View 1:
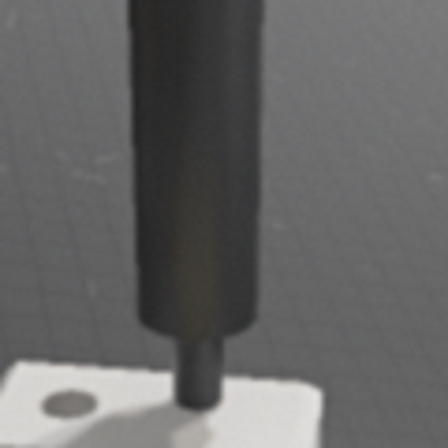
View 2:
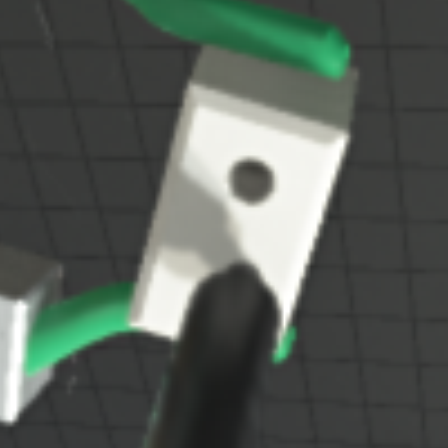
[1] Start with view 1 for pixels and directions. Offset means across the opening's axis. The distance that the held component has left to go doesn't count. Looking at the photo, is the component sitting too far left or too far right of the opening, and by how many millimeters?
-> Too far right, 11.4 mm
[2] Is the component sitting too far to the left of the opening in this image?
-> No
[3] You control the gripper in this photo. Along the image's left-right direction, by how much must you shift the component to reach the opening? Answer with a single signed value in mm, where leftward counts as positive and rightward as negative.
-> +11.4 mm
